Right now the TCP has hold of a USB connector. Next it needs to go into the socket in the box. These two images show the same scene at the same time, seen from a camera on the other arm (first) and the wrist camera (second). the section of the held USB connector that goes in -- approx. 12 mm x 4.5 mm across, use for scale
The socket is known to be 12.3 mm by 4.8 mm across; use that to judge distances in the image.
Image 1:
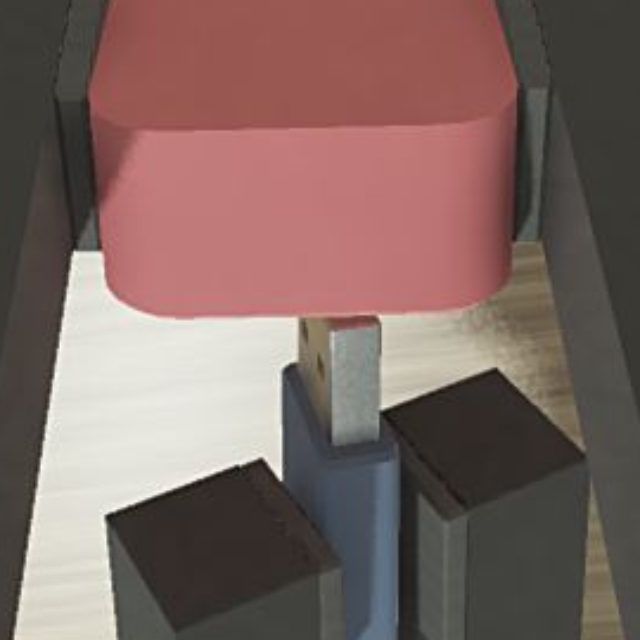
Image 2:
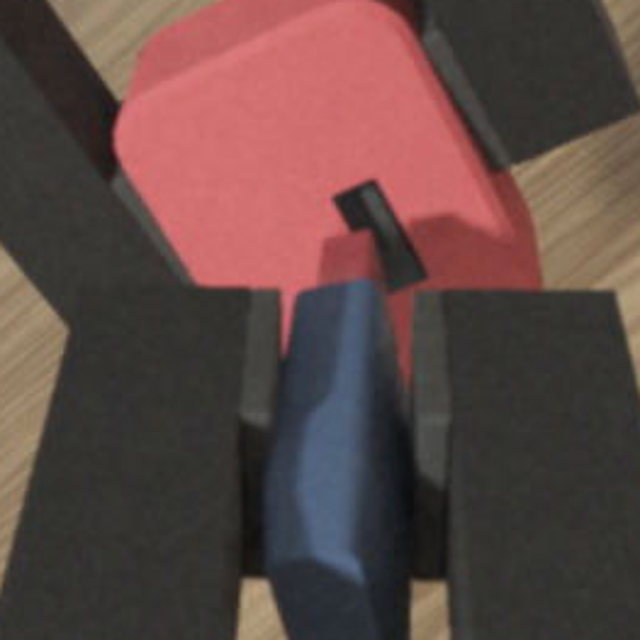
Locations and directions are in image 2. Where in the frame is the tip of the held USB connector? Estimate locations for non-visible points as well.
(361,291)
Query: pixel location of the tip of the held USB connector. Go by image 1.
(337,288)
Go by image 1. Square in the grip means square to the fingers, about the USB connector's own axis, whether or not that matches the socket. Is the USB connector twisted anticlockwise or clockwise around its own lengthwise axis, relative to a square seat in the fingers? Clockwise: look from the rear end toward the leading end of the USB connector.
Anticlockwise
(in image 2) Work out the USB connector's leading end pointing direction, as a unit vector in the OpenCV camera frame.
[0.07, -0.50, 0.87]
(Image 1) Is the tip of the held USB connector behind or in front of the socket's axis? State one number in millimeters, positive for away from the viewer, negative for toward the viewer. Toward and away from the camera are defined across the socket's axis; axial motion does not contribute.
-1.8
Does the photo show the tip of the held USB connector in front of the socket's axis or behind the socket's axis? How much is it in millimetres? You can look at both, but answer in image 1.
1.8 mm in front
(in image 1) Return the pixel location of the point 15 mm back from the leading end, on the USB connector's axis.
(337,432)
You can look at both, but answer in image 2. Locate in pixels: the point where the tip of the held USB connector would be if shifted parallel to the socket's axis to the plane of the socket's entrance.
(363,227)
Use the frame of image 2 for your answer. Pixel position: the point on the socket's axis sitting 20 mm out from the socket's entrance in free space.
(380,353)
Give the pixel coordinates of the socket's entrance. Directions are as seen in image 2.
(381,238)
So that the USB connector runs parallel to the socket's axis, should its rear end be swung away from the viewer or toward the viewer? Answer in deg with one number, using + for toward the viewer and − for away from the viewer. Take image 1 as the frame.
-3
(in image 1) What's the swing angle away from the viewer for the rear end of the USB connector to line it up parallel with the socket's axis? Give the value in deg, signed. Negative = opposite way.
3
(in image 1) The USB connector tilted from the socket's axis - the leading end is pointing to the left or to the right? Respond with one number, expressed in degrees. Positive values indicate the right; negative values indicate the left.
1
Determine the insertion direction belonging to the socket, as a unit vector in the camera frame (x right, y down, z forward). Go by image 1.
[-0.03, -0.92, -0.40]
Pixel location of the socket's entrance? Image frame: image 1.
(347,160)
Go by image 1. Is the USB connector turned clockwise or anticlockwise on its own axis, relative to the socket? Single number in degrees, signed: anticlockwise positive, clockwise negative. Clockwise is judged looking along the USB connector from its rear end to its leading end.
-13
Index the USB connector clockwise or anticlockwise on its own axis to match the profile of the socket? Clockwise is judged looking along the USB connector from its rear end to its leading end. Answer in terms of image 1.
Anticlockwise
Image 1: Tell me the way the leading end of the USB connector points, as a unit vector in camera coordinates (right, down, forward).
[-0.02, -0.93, -0.36]
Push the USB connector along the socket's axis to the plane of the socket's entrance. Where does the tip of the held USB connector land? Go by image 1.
(335,171)
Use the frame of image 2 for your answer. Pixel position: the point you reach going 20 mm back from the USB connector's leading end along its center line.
(351,414)
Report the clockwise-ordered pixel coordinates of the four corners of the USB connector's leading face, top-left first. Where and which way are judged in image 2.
(321,237), (371,227), (401,342), (353,351)
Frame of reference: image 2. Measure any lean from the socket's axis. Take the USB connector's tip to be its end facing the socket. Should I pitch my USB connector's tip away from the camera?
No.
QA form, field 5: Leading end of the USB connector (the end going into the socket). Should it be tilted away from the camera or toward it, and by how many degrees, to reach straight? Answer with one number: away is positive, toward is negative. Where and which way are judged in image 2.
-2°
